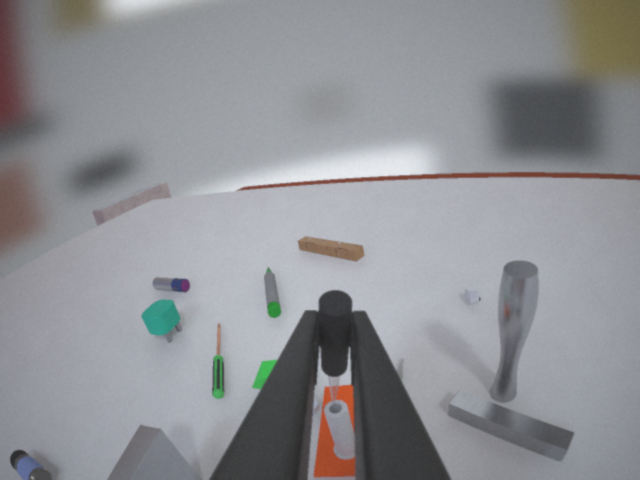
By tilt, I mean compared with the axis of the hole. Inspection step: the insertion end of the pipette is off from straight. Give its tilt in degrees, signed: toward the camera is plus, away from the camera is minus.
-19°
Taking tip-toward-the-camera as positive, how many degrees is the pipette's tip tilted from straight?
-19 degrees
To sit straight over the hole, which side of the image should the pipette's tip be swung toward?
Right
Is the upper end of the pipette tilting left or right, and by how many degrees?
Right, 6 degrees
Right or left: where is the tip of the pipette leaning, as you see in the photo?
left
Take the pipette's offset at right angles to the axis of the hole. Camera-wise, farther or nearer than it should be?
Nearer
